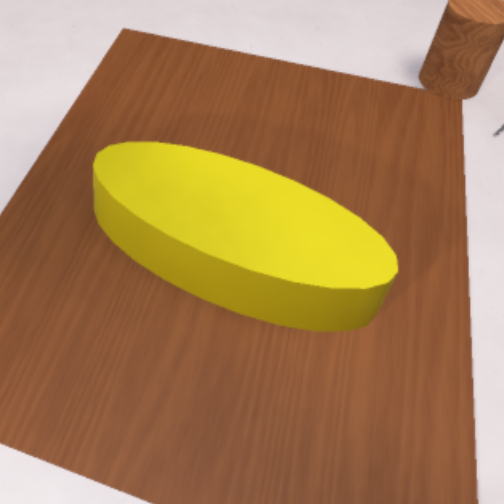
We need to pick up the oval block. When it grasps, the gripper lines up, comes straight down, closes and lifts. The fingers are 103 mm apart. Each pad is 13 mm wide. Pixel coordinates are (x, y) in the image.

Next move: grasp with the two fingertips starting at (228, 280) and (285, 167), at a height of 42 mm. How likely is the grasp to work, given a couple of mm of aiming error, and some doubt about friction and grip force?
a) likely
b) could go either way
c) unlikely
b
